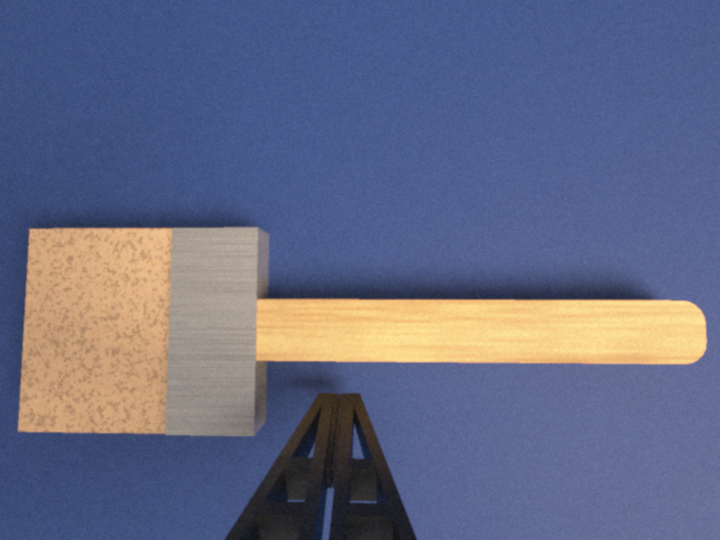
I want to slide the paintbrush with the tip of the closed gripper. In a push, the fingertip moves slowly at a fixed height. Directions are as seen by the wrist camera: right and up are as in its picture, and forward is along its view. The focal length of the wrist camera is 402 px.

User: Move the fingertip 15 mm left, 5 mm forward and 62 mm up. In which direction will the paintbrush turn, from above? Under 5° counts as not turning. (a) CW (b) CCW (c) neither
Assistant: b
